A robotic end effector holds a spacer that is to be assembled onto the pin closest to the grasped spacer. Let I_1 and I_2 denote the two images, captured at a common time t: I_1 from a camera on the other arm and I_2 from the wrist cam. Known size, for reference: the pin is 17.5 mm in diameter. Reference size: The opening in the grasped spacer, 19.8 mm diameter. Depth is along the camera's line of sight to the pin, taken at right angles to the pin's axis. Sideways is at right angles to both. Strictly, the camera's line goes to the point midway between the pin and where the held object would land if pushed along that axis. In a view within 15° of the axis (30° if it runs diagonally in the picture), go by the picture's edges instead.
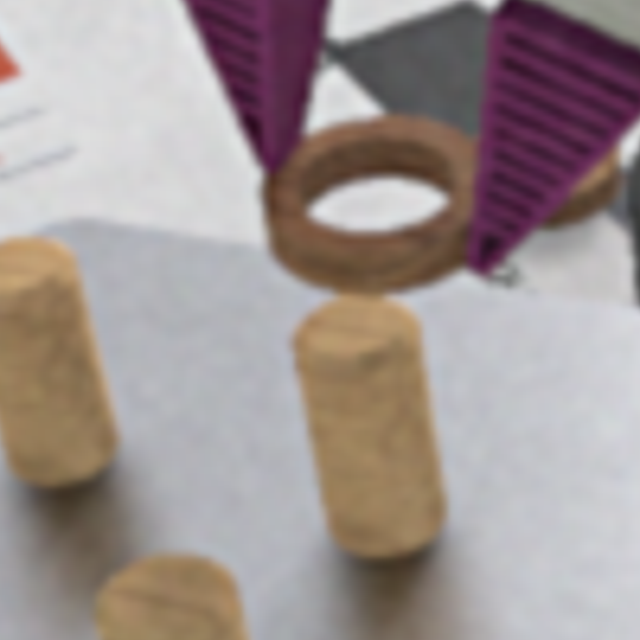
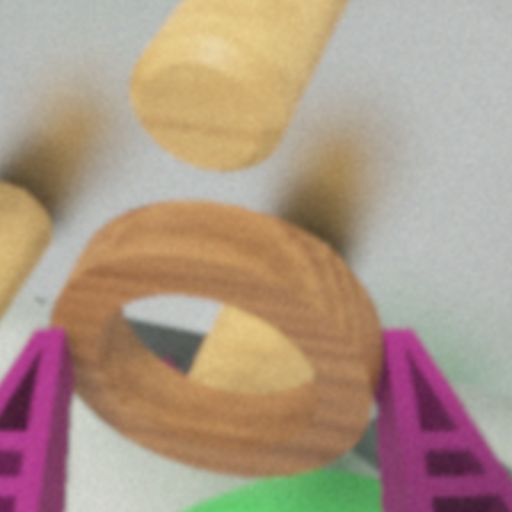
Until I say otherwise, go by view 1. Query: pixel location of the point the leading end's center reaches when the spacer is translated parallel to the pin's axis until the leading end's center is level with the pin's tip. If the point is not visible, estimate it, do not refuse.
(402,363)
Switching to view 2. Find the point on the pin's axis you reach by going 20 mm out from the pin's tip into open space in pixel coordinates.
(124,241)
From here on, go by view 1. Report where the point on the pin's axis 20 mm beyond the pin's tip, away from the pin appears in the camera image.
(333,199)
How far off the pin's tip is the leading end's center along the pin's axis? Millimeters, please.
22 mm
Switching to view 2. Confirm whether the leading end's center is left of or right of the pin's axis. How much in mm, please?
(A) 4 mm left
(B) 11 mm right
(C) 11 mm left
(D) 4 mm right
B
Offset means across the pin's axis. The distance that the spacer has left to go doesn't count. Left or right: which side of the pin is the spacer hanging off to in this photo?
right
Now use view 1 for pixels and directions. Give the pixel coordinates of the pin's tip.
(354,323)
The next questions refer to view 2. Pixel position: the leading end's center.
(225,322)
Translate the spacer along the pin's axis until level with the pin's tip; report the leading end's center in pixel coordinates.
(291,176)
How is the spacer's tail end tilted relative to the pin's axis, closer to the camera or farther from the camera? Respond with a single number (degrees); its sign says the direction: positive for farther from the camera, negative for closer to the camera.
-1
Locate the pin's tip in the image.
(199,116)
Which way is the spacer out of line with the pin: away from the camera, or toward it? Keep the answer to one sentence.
It is out of line away from the camera.
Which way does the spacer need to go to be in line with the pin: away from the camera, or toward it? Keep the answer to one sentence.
It needs to go toward the camera.
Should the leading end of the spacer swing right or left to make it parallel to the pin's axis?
Right
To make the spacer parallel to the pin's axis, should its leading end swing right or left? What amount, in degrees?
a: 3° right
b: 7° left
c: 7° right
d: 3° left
a
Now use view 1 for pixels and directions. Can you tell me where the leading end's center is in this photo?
(380,226)
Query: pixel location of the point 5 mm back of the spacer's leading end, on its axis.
(377,194)
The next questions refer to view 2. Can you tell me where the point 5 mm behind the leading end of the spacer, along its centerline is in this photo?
(210,363)
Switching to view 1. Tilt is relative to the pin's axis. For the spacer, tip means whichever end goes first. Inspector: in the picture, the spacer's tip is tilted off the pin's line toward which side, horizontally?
Left
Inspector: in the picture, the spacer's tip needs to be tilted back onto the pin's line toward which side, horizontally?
Right
